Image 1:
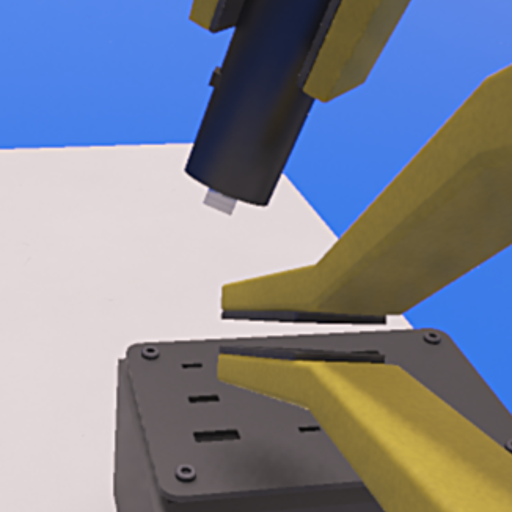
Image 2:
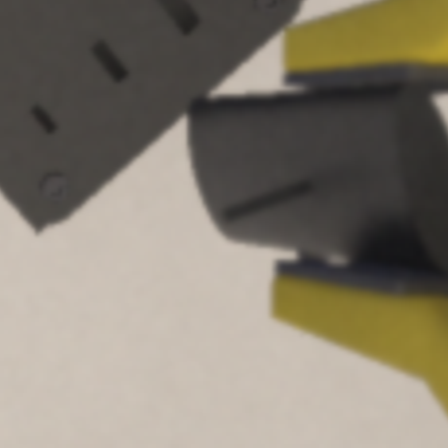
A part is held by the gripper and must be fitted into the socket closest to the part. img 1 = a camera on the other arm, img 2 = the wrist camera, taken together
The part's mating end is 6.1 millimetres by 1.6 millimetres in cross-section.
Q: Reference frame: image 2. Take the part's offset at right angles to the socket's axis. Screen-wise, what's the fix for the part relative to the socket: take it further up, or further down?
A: Take it further up on the screen.
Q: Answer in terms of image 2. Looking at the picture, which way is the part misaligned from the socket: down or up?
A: Down
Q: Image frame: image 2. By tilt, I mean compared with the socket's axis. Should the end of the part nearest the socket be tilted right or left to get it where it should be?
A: right
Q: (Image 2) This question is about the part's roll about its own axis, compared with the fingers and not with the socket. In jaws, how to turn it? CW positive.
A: +20°
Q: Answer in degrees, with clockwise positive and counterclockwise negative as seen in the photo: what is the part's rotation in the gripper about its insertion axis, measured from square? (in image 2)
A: -20°
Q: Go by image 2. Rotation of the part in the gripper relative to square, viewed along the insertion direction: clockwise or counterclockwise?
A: Counterclockwise
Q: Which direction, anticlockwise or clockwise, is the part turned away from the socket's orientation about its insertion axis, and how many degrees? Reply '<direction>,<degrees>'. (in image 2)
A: clockwise,26
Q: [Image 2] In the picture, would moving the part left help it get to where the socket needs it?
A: No
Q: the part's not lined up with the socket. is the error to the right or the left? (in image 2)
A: to the left
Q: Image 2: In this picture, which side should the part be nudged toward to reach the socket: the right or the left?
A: It should be nudged toward the right.
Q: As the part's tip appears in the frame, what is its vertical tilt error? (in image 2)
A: Tip tilted down
